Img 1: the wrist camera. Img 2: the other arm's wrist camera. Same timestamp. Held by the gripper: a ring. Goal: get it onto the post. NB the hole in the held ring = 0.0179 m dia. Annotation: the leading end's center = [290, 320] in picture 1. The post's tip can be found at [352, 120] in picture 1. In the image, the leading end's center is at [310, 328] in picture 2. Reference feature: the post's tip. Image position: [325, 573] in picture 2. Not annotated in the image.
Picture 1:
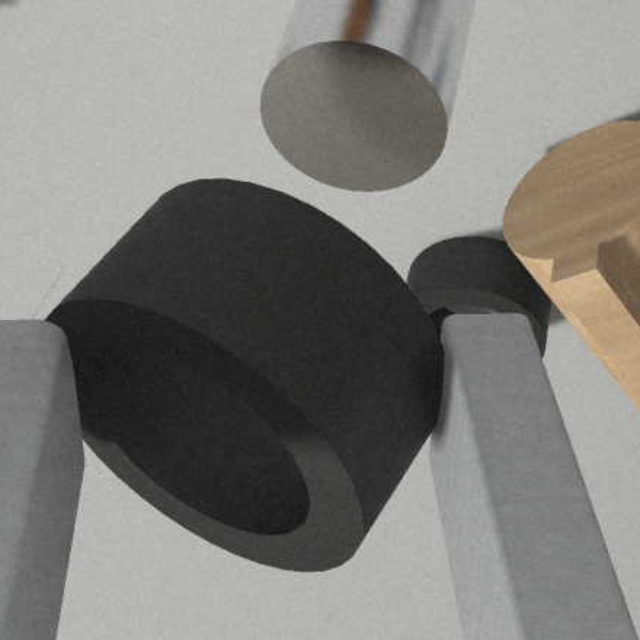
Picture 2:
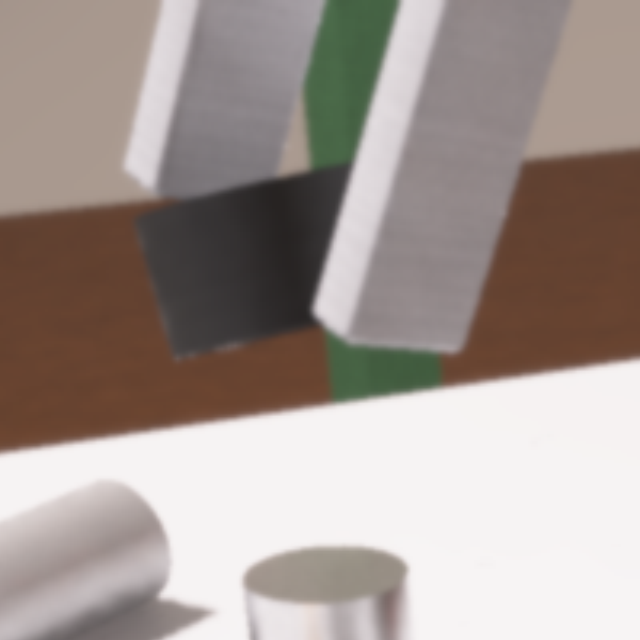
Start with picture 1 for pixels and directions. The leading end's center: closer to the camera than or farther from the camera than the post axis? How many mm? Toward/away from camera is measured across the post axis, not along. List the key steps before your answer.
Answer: Picture 1: leading end at [290, 320], post at [352, 120]
Picture 2: leading end at [310, 328], post at [325, 573]
Let g be the gap along the axis, d the offset away from picture 1's camera, and s the offset to the right in picture 1
s ≈ -0.2 mm
In picture 1 it looks 14.8 mm out along the axis: 0.66 g + 0.75 d = 14.8
In picture 2 it looks 22.4 mm out along the axis: 0.94 g - 0.13 d - 0.32 s = 22.4
Solving: g = 23.6 mm, d = -1.0 mm
=> Closer, 1.0 mm
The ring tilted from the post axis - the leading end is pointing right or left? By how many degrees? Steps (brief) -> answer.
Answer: Leading end at [290, 320]
10 mm back along its center line: [214, 418]
If it were straight, that would be at [257, 432]
The difference has a component of 44.8 px left
At about 14.82 px/mm, that's 44.8 / 14.82 = 3.0 mm
Its tail end leans asin(3.0 / 10) = 17° that way, so its leading end points right
=> Right, 17 deg
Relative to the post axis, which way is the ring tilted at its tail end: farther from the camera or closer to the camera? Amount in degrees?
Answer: Farther, 3 deg
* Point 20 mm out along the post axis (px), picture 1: [301, 292]
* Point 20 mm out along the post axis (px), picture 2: [304, 369]
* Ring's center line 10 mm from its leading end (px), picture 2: [279, 217]
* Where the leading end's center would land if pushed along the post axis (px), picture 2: [334, 570]
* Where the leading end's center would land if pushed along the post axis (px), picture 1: [353, 111]
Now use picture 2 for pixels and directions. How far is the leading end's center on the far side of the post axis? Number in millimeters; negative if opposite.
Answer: +0.5
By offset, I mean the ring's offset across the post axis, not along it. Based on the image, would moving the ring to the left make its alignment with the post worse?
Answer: No
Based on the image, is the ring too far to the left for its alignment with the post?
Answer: No
